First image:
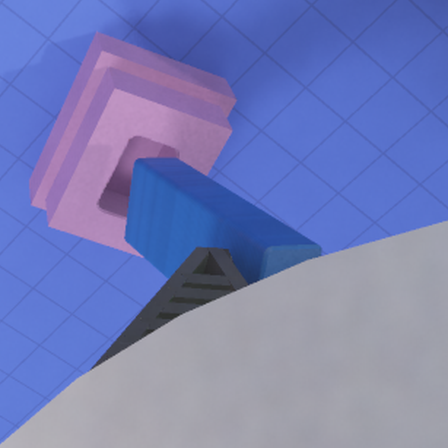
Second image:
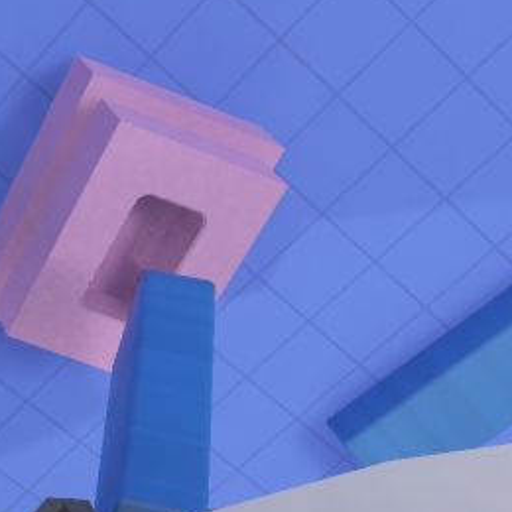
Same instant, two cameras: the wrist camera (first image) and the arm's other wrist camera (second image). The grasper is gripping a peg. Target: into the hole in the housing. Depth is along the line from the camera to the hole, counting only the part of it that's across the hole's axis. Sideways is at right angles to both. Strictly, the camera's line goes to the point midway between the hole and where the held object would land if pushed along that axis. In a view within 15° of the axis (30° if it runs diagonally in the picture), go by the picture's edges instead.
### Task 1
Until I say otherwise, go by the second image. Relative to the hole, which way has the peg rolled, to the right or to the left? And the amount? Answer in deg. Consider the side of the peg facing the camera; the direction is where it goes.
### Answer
Left, 16°
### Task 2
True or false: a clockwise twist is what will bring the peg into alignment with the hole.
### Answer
True
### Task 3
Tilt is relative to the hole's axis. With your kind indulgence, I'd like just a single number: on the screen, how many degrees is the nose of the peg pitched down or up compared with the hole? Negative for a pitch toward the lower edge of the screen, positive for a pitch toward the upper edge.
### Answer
+10°
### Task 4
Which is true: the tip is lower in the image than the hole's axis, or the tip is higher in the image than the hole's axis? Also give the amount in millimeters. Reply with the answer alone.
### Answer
Lower, 2.7 mm
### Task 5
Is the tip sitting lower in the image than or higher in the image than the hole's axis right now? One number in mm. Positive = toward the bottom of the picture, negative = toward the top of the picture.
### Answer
2.7
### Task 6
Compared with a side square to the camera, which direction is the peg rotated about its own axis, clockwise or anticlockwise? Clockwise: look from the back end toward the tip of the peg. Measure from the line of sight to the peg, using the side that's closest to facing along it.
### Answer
Clockwise
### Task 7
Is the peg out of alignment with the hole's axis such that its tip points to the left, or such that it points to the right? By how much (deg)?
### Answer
Right, 15°
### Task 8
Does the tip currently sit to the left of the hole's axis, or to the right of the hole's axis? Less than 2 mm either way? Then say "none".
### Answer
none
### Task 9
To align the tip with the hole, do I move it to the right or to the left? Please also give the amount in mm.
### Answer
Right, 0.2 mm
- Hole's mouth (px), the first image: (137, 180)
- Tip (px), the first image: (150, 199)
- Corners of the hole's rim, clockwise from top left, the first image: (133, 134), (180, 150), (141, 223), (95, 208)
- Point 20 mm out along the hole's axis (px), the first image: (155, 243)
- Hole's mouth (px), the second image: (142, 263)
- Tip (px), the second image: (162, 327)
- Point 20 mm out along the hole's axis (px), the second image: (191, 337)
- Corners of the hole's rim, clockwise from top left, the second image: (142, 192), (209, 217), (142, 330), (78, 306)
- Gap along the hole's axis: 11.6 mm
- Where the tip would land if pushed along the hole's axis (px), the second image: (135, 285)
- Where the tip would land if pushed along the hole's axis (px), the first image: (140, 165)
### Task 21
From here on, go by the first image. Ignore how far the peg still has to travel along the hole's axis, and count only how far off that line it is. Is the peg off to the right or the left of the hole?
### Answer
It's off to the right.
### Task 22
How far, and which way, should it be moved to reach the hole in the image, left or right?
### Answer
1.1 mm left
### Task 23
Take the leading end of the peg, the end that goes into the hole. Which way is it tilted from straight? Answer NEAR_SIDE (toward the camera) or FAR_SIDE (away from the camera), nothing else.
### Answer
FAR_SIDE
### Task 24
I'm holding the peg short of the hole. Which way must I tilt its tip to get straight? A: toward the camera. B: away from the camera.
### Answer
A
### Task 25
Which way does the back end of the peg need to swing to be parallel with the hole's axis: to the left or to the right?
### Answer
Left
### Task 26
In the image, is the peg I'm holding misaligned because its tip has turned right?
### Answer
No
